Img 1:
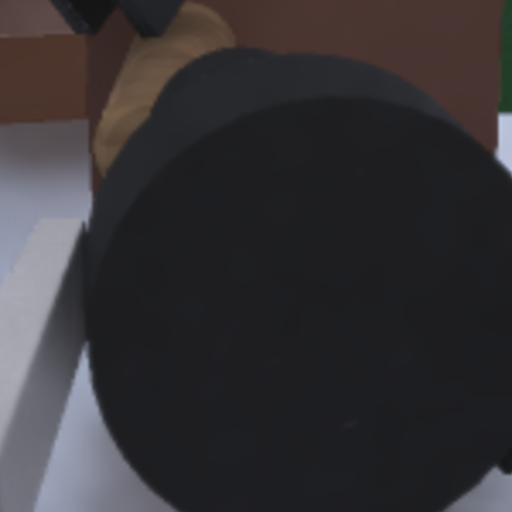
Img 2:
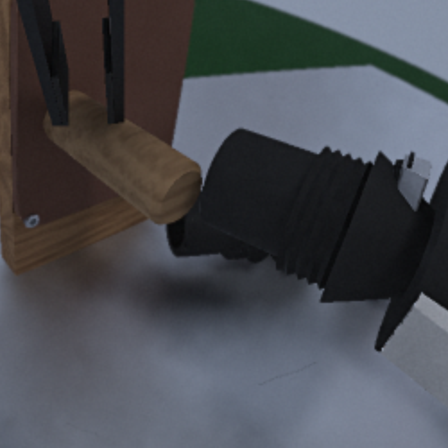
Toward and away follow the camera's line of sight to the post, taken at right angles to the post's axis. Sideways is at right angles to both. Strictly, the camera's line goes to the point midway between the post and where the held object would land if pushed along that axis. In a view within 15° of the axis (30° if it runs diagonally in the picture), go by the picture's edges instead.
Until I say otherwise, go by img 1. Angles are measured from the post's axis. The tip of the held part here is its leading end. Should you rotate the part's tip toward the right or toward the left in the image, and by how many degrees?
Toward the right, 8°
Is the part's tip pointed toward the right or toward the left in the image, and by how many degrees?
Toward the left, 8°
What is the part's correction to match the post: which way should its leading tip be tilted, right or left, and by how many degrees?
Right, 8 degrees
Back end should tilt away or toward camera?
away
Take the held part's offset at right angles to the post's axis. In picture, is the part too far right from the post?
Yes
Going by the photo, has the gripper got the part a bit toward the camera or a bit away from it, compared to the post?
A bit toward the camera, 7 mm.
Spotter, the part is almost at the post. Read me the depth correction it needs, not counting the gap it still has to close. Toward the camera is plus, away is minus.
-7 mm
